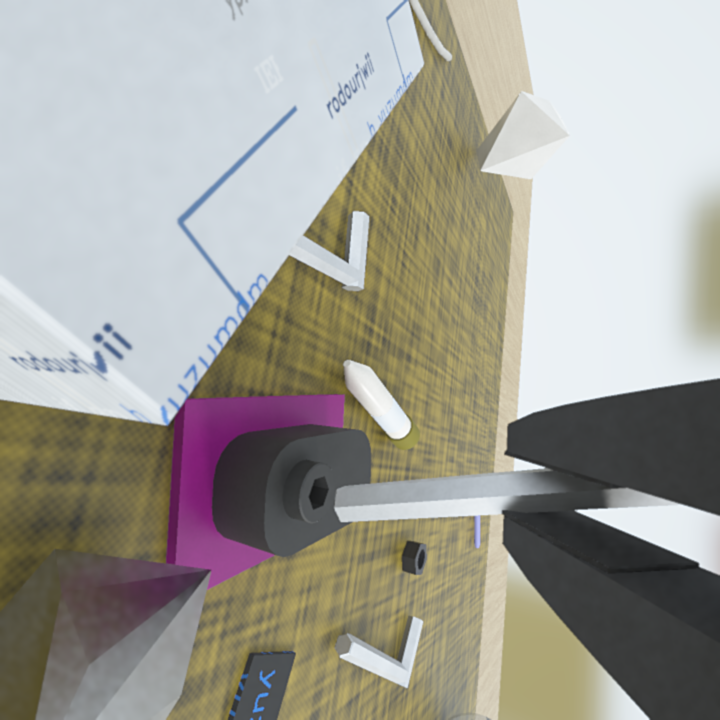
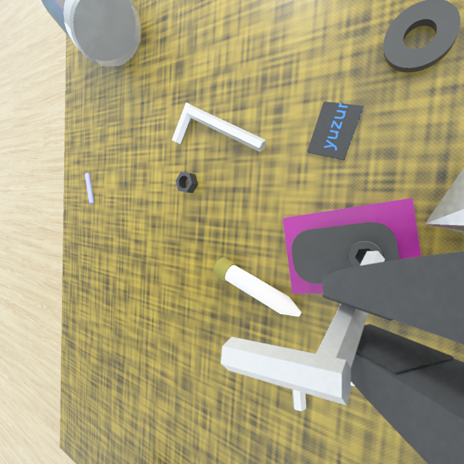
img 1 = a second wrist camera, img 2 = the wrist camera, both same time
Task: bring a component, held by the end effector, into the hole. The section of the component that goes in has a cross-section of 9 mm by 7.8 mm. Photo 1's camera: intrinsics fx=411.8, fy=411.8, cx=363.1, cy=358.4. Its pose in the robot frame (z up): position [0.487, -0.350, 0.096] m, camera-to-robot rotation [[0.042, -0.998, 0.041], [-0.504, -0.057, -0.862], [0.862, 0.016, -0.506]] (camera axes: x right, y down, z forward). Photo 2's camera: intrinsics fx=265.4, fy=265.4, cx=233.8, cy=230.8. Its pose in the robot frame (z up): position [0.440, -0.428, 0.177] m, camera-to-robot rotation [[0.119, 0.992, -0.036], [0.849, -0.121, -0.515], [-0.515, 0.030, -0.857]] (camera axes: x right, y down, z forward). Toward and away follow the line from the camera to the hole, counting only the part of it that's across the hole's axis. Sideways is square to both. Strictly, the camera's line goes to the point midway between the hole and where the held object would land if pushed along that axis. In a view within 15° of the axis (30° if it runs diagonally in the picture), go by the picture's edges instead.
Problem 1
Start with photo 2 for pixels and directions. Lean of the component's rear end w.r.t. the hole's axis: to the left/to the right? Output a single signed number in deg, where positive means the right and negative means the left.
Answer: -4
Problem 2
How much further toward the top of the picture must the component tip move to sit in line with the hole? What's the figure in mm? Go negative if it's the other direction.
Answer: -0.5
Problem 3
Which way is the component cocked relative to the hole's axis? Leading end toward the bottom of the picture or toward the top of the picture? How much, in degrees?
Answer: 14° up
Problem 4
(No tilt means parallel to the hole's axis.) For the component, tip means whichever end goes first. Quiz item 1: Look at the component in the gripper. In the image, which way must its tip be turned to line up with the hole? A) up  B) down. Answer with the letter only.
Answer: B
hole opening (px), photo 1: x=319, y=492
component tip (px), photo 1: x=341, y=503
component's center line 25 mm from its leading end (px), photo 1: x=437, y=496
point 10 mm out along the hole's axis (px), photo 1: x=350, y=499
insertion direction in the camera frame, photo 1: [-0.86, -0.02, 0.51]
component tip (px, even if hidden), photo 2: x=373, y=258
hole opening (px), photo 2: x=364, y=256
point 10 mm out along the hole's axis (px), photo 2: x=362, y=259
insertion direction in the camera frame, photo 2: [0.51, -0.03, 0.86]
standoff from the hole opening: 10.2 mm
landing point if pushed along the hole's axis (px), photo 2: x=375, y=256
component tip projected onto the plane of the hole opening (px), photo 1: x=308, y=496
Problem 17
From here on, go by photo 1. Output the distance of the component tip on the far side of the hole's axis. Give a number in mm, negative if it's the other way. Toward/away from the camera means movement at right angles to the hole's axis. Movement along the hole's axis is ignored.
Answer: -4.3
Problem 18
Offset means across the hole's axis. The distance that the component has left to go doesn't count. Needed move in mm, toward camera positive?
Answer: -4.3 mm
